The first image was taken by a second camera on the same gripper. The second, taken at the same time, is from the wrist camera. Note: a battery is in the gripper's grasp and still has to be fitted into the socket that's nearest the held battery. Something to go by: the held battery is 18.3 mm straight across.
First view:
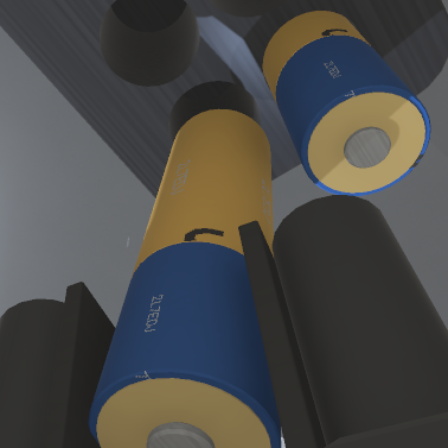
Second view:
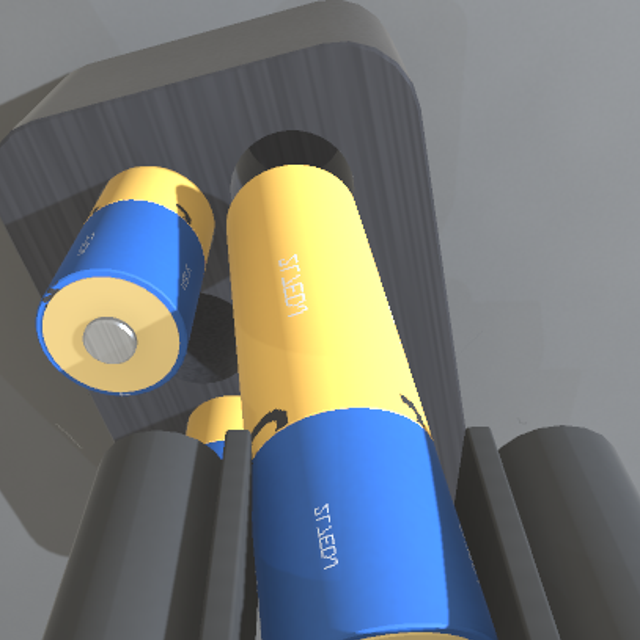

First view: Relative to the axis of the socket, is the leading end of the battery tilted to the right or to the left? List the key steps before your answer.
Leading end at (220,154)
50 mm back along its center line: (196,335)
If it were straight, that would be at (265,366)
The difference has a component of 60.1 px to the left
At about 8.57 px/mm, that's 60.1 / 8.57 = 7.0 mm
Its back end leans asin(7.0 / 50) = 8° that way, so its leading end points to the right
Answer: Right

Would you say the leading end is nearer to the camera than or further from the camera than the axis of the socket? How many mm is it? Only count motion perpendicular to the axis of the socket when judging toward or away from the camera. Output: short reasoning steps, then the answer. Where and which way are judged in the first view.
The first view: leading end at (220,154), socket at (214,124)
The second view: leading end at (291,223), socket at (292,192)
Let g be the gap along the axis, d the offset away from the first view's camera, and s the offset to the right in the first view
s ≈ 0.0 mm
In the first view it looks 5.8 mm out along the axis: 0.47 g + 0.88 d = 5.8
In the second view it looks 4.2 mm out along the axis: 0.37 g - 0.92 d - 0.12 s = 4.2
Solving: g = 11.9 mm, d = 0.2 mm
Answer: 0.2 mm further

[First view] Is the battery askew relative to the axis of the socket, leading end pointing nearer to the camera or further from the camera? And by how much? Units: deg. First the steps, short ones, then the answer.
Leading end at (220,154)
50 mm back along its center line: (196,335)
If it were straight, that would be at (265,366)
The difference has a component of 36.5 px nearer to the camera
At about 5.77 px/mm, that's 36.5 / 5.77 = 6.3 mm
Its back end leans asin(6.3 / 50) = 7° that way, so its leading end points further from the camera
Answer: 7 degrees further
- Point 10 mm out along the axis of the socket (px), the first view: (219,148)
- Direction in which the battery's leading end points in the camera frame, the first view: [0.19, -0.50, 0.85]
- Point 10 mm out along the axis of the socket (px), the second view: (291,219)
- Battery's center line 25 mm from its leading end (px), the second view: (315,341)
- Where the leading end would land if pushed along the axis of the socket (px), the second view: (292,191)
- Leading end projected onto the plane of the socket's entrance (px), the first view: (214,125)
